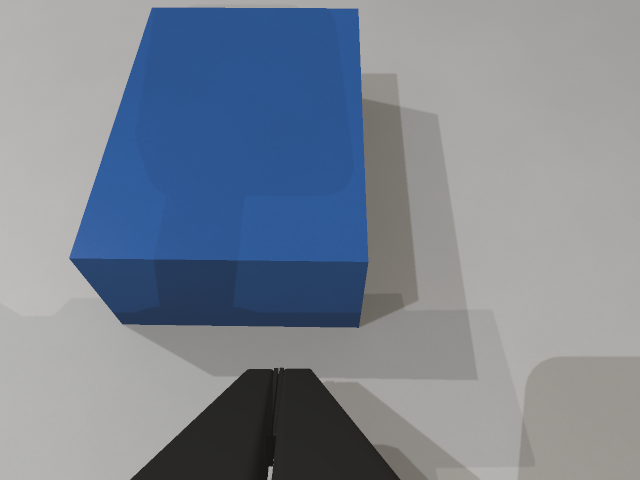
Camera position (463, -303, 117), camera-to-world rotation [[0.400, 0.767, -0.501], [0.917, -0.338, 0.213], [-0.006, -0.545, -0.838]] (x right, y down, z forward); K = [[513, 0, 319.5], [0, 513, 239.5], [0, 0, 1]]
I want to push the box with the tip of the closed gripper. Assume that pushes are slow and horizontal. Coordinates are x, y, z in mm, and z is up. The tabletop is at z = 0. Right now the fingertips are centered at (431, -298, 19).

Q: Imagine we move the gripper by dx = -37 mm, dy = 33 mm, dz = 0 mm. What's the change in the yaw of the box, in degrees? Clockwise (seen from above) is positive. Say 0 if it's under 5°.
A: -23
